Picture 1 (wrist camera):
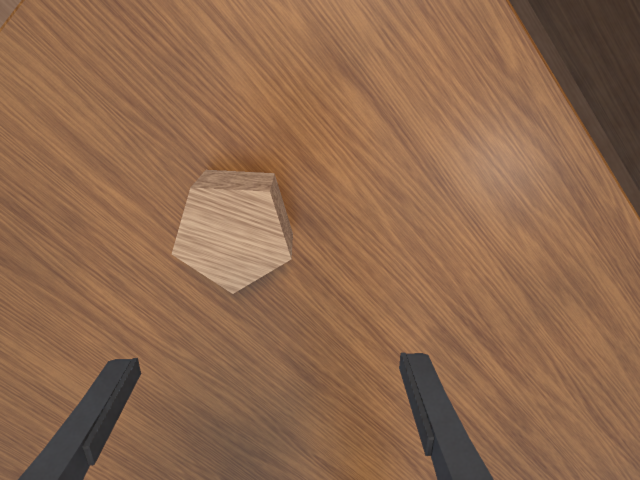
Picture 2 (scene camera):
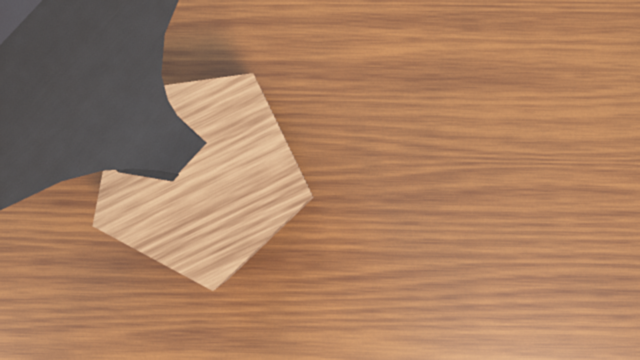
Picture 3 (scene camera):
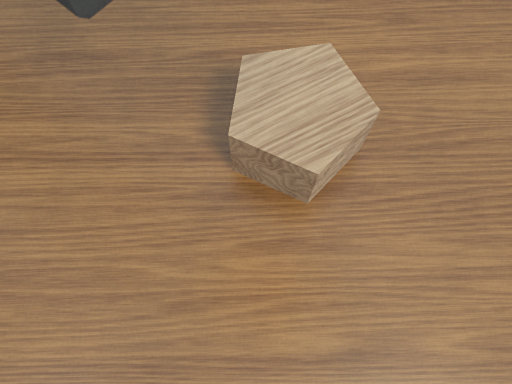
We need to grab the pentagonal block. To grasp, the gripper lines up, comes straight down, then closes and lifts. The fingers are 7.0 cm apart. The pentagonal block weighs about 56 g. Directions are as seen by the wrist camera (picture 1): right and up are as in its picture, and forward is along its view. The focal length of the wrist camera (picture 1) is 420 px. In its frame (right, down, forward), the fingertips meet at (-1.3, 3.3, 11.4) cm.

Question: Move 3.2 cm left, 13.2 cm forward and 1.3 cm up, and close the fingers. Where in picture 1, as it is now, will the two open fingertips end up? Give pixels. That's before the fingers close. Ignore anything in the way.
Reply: (182, 276) and (303, 274)

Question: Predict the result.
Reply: A finger catches its edge, and pushes it aside.
